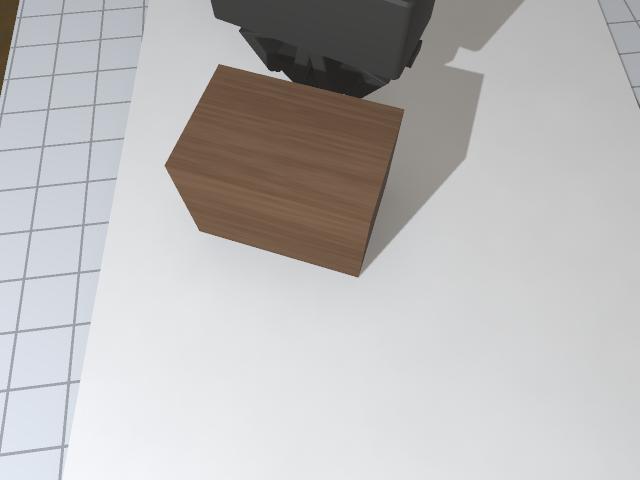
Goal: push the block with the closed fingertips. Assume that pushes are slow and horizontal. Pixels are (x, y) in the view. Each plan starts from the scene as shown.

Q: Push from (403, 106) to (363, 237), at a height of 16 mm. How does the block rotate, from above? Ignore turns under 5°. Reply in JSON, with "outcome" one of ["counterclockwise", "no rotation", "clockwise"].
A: {"outcome": "clockwise"}

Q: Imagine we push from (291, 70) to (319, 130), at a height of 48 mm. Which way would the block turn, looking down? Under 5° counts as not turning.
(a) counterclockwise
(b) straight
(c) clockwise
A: c
